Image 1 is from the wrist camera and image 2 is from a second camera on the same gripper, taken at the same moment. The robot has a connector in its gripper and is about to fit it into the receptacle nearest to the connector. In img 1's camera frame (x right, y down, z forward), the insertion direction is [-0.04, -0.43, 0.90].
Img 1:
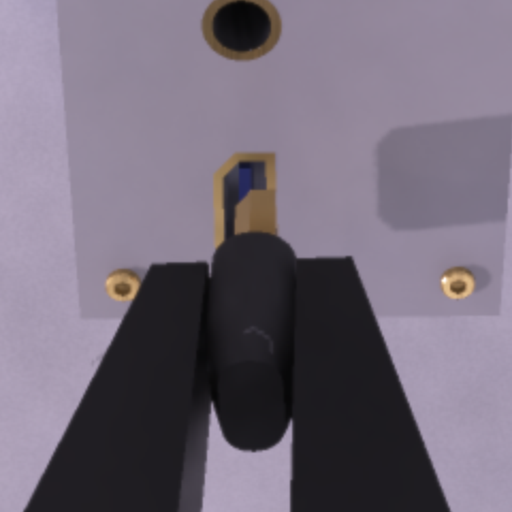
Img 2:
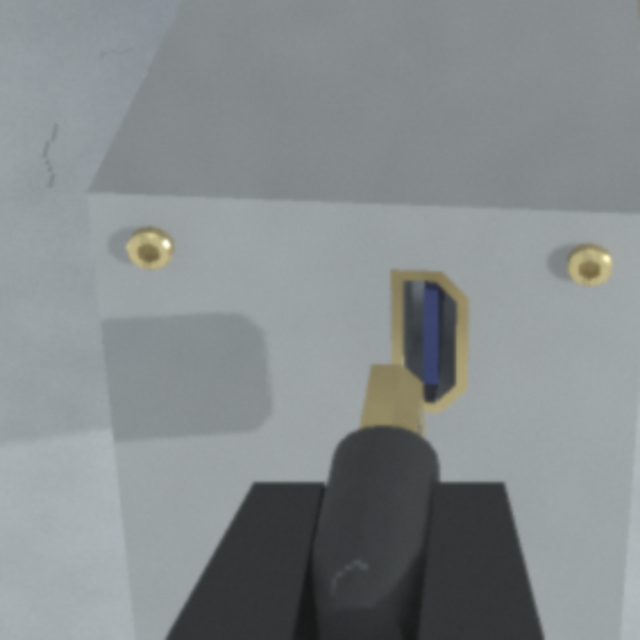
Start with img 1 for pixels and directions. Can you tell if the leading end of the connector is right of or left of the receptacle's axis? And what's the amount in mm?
Right, 1.8 mm
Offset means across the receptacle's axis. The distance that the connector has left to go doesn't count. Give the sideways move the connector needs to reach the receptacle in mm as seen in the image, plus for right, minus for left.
-1.8 mm
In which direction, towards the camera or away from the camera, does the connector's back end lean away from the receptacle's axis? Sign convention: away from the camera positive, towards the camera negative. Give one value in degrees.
0
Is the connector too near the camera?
Yes
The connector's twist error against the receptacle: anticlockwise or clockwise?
The twist error is anticlockwise.
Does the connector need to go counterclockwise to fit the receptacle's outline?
No
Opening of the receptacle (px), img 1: (245, 212)
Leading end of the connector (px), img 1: (258, 240)
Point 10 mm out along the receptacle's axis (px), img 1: (241, 265)
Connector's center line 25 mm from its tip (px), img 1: (252, 396)
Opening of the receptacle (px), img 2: (429, 343)
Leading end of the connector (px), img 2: (400, 423)
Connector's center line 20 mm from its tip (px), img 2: (373, 595)
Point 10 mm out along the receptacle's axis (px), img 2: (420, 414)
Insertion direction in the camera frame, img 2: [0.01, -0.44, 0.90]
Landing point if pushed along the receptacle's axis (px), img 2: (409, 362)
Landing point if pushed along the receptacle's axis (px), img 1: (261, 195)
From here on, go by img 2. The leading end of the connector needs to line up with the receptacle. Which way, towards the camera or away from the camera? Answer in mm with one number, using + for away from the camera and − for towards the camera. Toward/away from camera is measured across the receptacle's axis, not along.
-2.6
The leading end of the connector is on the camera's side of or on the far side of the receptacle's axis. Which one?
Far side
